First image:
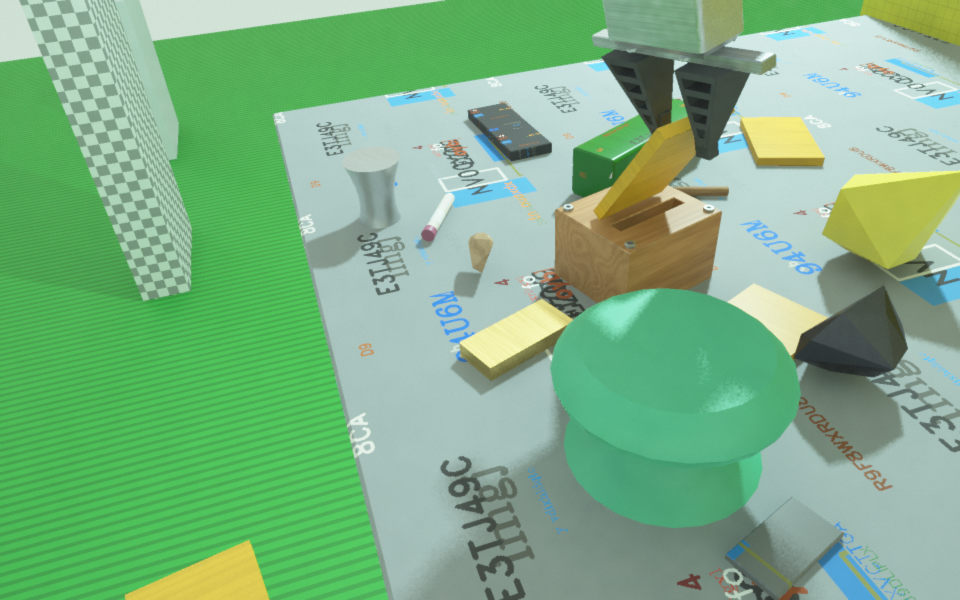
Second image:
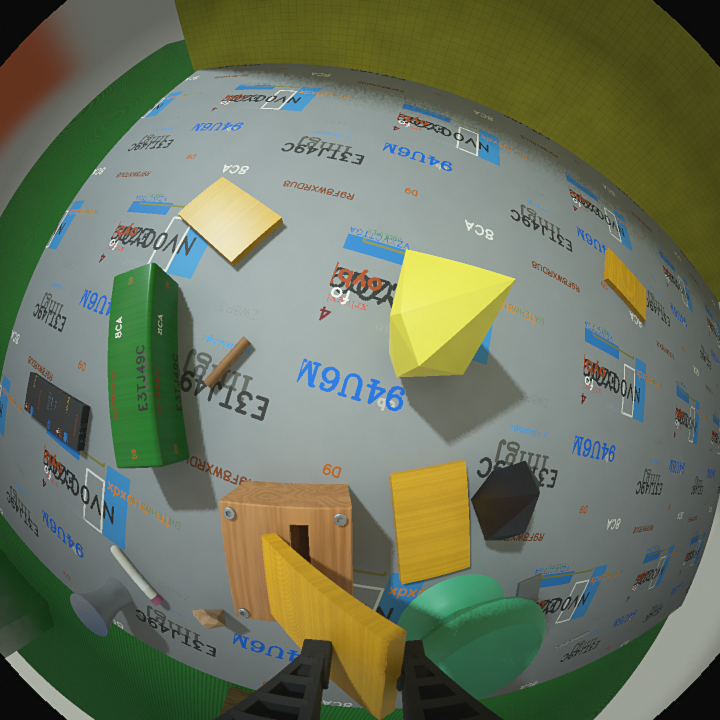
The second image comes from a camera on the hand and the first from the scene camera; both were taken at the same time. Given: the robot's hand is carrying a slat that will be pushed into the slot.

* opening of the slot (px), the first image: (648, 213)
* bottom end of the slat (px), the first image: (627, 201)
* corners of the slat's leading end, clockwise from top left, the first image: (592, 211), (655, 183), (661, 192), (599, 220)
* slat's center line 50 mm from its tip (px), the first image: (668, 153)
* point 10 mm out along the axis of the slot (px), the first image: (649, 198)
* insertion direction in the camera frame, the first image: [0.05, 0.80, 0.59]
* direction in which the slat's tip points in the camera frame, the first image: [-0.24, 0.38, 0.89]
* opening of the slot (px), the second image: (301, 570)
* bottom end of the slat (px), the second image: (272, 576)
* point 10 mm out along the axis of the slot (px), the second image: (299, 581)
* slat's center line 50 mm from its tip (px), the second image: (331, 636)
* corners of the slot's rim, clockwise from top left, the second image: (289, 525), (308, 526), (313, 609), (296, 608)
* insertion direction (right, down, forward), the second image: [-0.09, 0.18, 0.98]
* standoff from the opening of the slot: 3 mm
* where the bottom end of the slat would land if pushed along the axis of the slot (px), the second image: (273, 573)
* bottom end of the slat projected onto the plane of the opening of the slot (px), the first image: (627, 205)
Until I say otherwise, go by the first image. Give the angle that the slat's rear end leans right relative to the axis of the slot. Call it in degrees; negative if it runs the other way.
23
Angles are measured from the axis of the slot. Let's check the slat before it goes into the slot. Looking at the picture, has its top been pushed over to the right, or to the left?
Right
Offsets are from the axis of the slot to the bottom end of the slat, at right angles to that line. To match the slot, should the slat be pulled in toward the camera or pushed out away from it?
Pulled in
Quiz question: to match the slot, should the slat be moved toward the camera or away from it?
Toward it
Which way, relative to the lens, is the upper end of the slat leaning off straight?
Toward the lens
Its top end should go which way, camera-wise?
Away from the camera.
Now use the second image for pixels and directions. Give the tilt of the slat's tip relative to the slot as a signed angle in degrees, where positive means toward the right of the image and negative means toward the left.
-34°
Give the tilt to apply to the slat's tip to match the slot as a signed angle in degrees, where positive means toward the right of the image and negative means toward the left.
+34°
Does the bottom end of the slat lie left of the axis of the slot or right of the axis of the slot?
left
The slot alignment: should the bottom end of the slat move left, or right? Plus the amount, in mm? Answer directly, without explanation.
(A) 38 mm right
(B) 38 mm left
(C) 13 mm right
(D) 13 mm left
C
